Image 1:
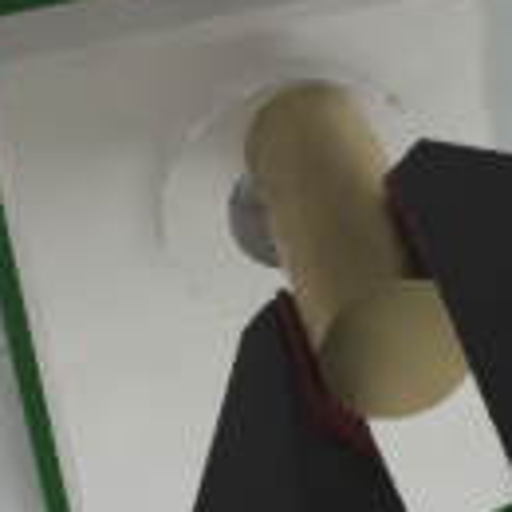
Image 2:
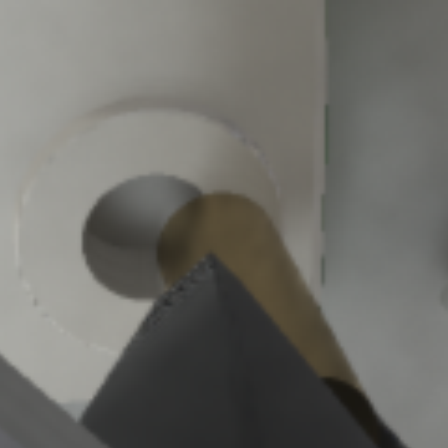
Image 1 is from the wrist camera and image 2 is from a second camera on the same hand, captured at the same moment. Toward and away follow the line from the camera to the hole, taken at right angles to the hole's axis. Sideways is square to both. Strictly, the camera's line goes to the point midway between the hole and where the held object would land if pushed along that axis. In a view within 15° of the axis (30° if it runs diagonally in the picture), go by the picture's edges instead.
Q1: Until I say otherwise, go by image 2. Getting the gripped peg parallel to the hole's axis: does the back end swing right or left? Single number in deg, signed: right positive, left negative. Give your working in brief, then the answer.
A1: Tip at x=217, y=249
10 mm back along its center line: x=236, y=291
If it were straight, that would be at x=234, y=295
The difference has a component of 3.0 px right
At about 10.26 px/mm, that's 3.0 / 10.26 = 0.3 mm
Its back end leans asin(0.3 / 10) = 2° that way, so its tip points left
=> -2
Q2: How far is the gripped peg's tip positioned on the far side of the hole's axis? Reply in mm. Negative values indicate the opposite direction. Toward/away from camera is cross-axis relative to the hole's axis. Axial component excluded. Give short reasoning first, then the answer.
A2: Image 2: tip at x=217, y=249, hole at x=151, y=238
Image 1: tip at x=308, y=145, hole at x=299, y=206
Let g be the gap along the axis, d the offset away from image 2's camera, and s the offset to the right in image 2
s ≈ 6.1 mm
In image 2 it looks 3.0 mm out along the axis: 0.47 g + 0.88 d - 0.04 s = 3.0
In image 1 it looks 3.5 mm across the axis (right is positive): 1.0 d + 0.01 s = 3.5
Solving: g = 0.5 mm, d = 3.4 mm
=> 3.4
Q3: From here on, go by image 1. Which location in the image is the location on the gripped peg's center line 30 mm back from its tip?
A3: x=375, y=296
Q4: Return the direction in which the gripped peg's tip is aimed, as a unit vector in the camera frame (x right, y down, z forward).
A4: [0.01, -0.33, 0.95]
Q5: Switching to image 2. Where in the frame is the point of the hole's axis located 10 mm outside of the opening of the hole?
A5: x=165, y=285
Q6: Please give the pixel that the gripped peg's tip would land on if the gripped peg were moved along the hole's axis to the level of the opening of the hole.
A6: x=216, y=247
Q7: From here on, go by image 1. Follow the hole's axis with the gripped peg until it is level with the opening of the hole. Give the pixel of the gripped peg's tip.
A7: x=307, y=143
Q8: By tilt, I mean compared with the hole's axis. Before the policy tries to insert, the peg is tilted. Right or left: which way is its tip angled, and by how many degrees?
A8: Right, 2 degrees
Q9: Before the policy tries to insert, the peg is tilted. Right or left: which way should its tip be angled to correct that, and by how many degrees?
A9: Left, 2 degrees
